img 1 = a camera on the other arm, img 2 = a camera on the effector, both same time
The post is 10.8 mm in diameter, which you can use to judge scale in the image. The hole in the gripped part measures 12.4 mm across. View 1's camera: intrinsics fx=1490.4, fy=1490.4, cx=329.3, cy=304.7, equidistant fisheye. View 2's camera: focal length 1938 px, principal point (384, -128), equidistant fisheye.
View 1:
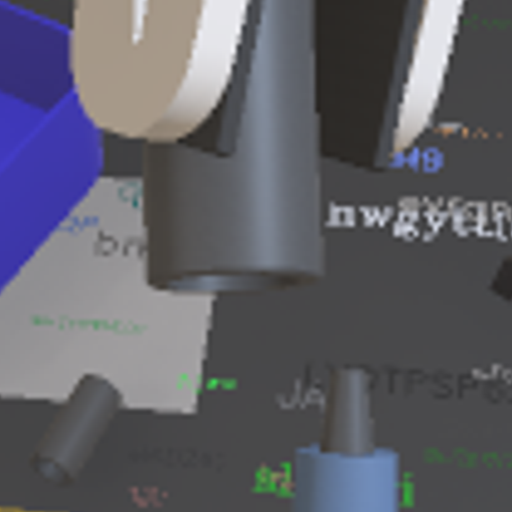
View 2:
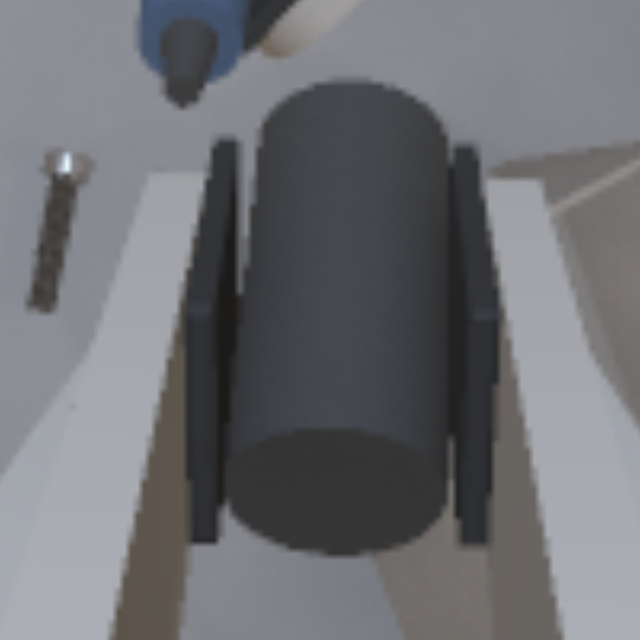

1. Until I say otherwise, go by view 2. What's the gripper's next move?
Swing the gripped part's back end 8 degrees toward the viewer, pivoting on its leading end. Move the gripped part 15.1 mm to the left and 1.5 mm away from the viewer. Then guide it straight on.
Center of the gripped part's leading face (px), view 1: (234, 283)
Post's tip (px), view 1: (348, 370)
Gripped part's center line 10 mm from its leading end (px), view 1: (230, 175)
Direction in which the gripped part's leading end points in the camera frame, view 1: [0.04, 0.99, -0.11]
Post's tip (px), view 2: (182, 92)
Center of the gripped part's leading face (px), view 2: (353, 147)
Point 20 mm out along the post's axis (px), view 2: (162, 236)
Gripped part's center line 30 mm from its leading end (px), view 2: (338, 430)
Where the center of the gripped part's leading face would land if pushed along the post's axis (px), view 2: (354, 91)
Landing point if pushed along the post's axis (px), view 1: (232, 373)
